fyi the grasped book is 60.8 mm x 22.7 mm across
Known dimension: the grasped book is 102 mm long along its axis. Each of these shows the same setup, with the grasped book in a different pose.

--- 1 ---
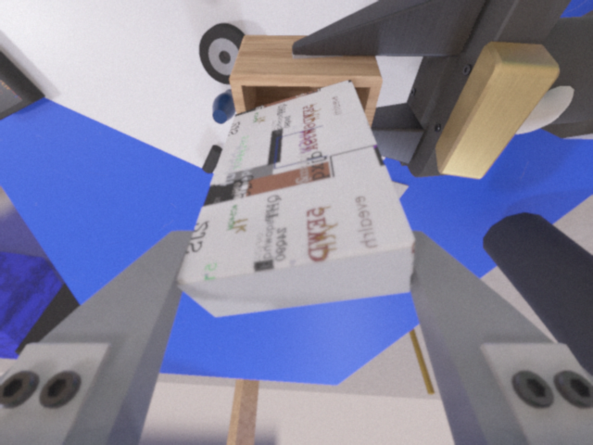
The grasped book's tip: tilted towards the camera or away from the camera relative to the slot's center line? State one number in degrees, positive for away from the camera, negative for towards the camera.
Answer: 9
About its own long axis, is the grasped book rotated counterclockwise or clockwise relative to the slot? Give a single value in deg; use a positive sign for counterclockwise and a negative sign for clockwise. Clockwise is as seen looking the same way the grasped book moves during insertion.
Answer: 16
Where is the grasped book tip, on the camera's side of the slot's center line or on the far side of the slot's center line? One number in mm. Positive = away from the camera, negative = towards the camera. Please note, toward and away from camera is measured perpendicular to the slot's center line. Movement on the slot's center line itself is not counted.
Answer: 1.2
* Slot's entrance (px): [304, 111]

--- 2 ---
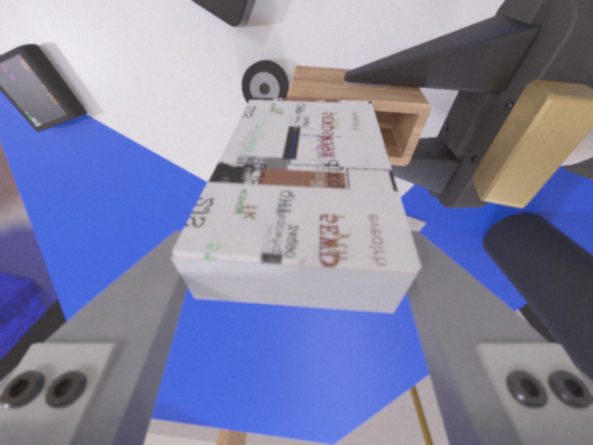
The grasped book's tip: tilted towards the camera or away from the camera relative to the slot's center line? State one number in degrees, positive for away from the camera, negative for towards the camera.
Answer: 1
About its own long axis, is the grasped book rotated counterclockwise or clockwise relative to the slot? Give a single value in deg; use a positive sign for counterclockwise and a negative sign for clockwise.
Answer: 3
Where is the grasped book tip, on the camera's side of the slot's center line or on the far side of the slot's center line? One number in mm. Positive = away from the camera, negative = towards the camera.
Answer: -11.2
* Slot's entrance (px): [352, 132]

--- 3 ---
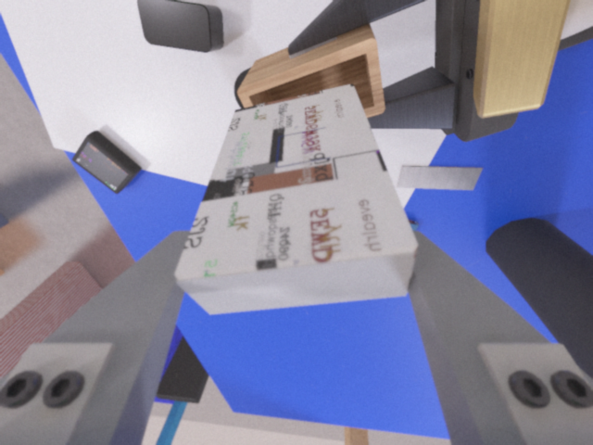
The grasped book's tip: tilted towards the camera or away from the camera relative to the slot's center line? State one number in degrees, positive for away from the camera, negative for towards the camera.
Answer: 2
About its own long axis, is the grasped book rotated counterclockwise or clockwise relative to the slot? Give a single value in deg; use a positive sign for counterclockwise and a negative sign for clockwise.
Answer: -8
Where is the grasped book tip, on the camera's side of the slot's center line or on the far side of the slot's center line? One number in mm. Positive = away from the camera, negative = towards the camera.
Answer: 4.6
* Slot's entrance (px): [310, 101]

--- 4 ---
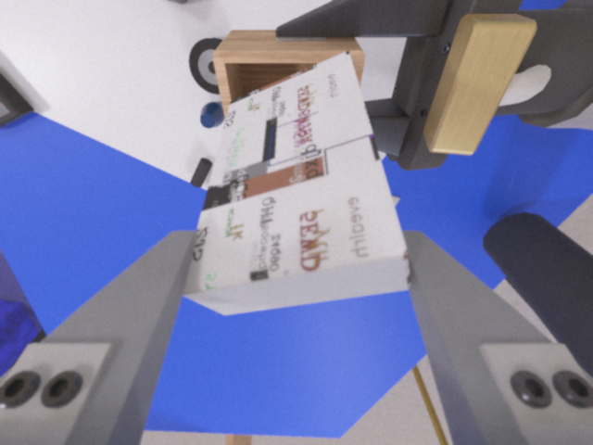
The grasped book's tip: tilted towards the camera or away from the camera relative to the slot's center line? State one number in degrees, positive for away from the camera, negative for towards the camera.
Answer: -8
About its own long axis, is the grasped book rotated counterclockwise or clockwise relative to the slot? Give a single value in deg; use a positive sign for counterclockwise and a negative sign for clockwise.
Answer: 22
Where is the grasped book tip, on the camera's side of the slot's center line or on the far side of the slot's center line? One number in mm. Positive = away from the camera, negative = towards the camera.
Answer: -1.0
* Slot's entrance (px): [289, 91]

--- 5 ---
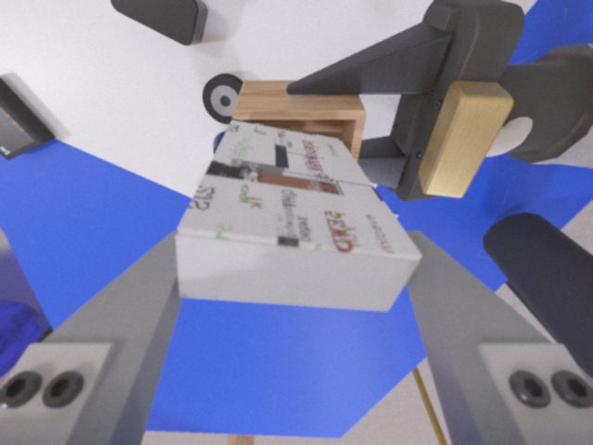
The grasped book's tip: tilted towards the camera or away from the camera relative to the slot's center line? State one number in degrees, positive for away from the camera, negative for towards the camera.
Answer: 12
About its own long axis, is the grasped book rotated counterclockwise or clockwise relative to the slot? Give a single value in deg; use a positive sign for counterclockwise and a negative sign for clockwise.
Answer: -12
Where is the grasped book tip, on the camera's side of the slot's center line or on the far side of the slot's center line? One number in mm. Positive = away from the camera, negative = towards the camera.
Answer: -0.2
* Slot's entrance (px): [299, 141]

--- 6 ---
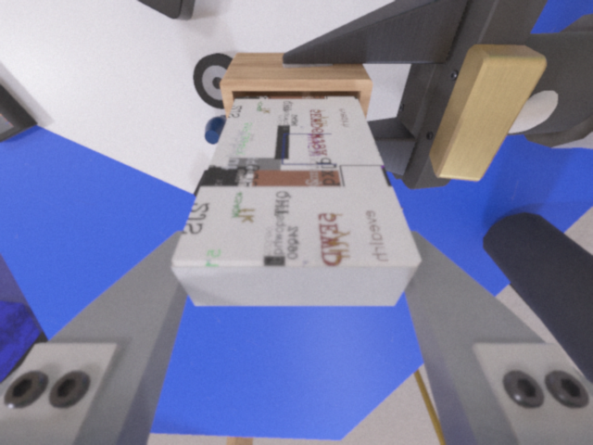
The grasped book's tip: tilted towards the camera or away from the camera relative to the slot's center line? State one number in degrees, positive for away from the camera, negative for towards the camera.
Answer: 0
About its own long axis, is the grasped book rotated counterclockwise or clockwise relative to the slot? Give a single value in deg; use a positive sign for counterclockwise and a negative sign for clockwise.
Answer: 0
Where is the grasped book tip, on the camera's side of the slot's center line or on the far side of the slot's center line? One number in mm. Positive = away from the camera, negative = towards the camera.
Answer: 0.0
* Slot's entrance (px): [296, 117]

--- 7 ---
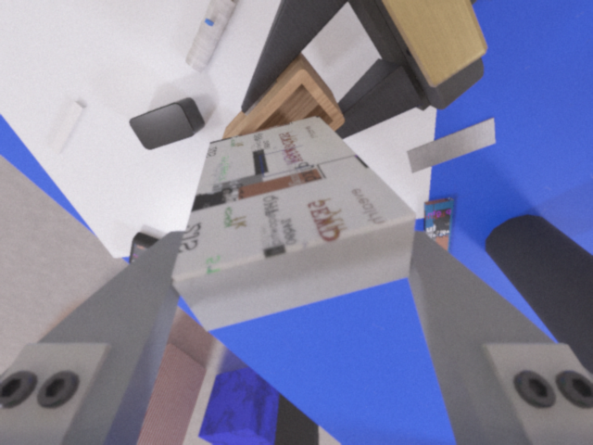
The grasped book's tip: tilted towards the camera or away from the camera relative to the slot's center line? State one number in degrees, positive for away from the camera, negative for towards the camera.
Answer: 9
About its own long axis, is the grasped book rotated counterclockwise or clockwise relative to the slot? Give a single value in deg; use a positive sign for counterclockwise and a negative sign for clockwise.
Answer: -33
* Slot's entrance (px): [276, 142]

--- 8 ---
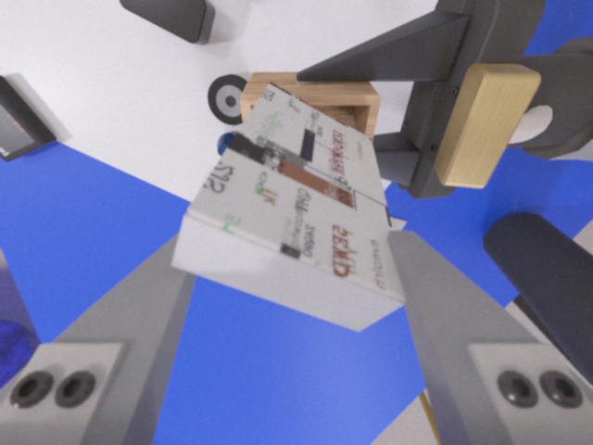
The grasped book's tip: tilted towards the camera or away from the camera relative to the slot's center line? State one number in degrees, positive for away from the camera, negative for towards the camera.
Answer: 1
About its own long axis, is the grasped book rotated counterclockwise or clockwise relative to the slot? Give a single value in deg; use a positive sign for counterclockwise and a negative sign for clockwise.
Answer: -26
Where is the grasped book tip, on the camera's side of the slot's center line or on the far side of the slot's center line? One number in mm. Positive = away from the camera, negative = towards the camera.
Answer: -2.4
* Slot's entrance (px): [309, 129]
